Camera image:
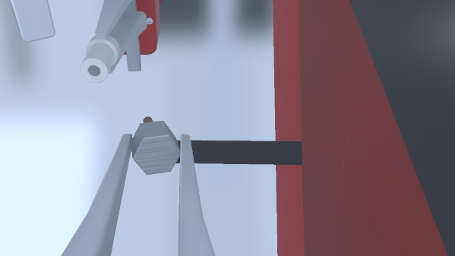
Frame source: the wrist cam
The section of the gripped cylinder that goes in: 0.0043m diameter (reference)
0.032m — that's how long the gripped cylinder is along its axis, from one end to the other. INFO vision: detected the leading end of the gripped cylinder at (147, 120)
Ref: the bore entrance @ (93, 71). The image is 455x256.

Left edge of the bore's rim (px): (87, 69)
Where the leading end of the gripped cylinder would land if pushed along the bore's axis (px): (149, 110)
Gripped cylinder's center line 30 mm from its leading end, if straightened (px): (140, 167)
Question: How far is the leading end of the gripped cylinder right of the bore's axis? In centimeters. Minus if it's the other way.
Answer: 3.0
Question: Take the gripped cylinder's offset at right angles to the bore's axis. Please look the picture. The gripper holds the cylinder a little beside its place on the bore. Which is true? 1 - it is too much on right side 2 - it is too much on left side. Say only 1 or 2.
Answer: 1
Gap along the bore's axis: 0.8 cm
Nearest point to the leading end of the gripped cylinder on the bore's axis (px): (89, 80)
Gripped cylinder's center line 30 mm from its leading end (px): (157, 153)
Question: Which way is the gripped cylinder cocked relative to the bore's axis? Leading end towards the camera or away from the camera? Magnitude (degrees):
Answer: Away, 16 degrees
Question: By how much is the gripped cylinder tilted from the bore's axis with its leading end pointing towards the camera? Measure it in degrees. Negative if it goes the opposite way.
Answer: -16
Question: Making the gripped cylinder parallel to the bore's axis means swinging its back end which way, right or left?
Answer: Left
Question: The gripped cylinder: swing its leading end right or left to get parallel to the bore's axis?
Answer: Right
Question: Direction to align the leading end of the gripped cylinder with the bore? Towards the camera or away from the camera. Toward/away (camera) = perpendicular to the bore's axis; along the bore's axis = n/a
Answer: Towards
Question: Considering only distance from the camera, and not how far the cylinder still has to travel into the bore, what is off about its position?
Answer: It is too far from the camera
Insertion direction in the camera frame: [0.04, -0.60, 0.80]
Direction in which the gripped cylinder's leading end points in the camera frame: [-0.17, -0.40, 0.90]
